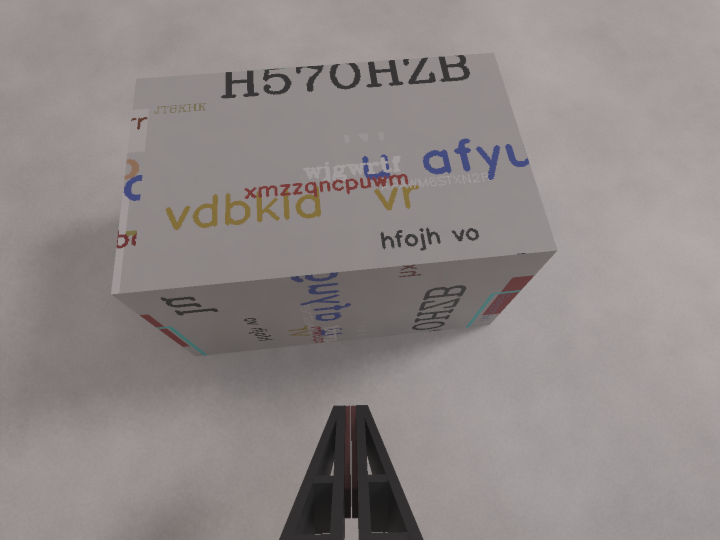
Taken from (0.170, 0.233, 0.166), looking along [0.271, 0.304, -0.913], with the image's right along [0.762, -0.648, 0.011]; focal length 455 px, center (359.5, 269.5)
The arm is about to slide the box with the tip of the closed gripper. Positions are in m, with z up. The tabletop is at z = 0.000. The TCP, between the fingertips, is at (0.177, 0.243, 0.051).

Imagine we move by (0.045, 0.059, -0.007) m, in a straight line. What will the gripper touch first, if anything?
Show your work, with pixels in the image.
Path of the gripper's tip: (350, 418) to (339, 179)
Height above the table: 0.051 m to 0.044 m
After 0.031 m, a finger hits the box at (330, 290).
Answer: The box

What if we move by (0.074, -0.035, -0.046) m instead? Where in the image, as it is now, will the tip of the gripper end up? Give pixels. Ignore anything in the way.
(574, 370)
